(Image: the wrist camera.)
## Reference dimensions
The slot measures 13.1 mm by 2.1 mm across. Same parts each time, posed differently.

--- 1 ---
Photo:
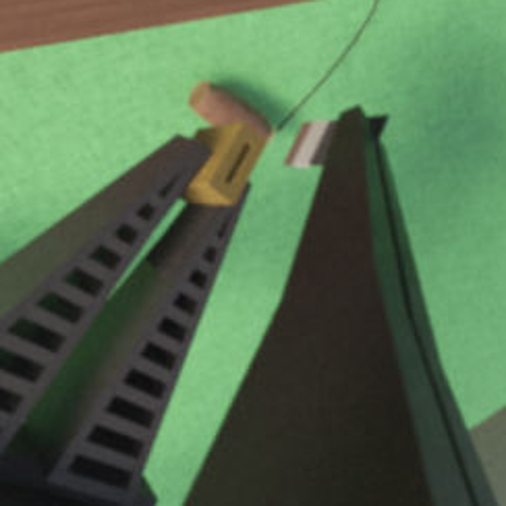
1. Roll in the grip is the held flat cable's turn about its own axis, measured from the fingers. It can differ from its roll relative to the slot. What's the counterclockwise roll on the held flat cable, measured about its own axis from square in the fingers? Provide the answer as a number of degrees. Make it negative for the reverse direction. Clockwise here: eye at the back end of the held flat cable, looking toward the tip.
16.6
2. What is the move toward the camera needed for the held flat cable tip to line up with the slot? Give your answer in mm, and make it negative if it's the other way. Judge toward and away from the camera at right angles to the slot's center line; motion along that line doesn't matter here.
-3.2
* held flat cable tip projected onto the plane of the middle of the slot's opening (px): (229, 149)
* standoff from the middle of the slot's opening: 26.5 mm

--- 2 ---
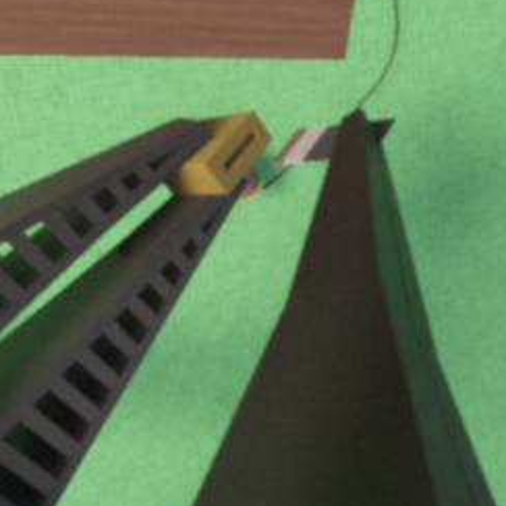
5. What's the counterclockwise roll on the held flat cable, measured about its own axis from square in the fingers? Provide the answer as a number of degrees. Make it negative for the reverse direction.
0.0
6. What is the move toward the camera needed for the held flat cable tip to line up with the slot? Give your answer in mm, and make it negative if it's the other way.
0.0
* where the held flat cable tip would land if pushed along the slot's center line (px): (241, 150)
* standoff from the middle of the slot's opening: 16.3 mm

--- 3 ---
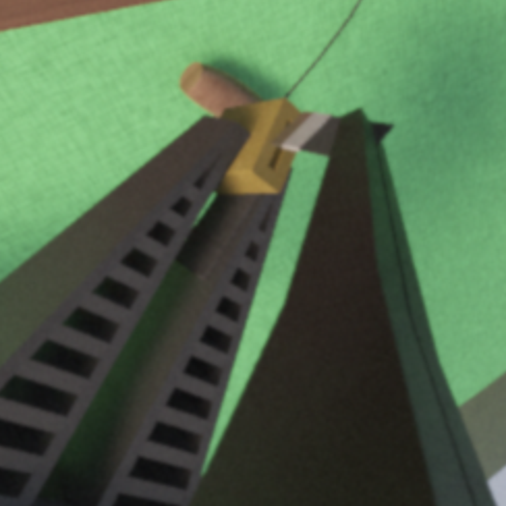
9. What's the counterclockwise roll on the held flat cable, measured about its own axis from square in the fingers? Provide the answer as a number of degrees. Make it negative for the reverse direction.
-0.5
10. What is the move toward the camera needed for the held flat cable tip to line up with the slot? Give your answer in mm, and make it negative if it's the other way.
1.3
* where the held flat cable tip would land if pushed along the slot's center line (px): (284, 128)
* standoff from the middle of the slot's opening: 1.4 mm

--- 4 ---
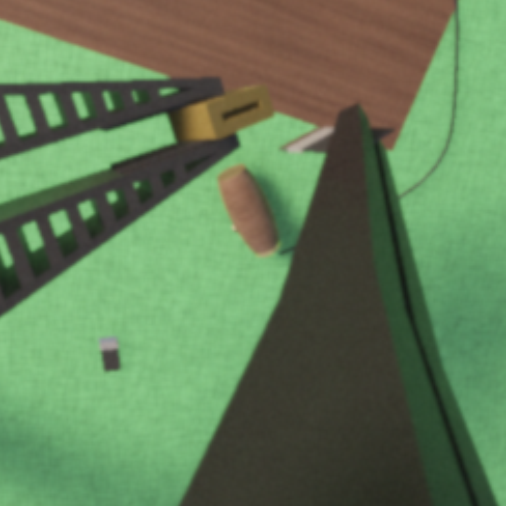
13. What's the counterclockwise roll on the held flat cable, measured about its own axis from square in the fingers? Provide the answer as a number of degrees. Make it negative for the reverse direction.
-16.2
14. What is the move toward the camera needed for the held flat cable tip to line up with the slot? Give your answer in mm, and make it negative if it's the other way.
-3.6
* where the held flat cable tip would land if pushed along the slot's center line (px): (233, 142)
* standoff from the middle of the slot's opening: 28.5 mm
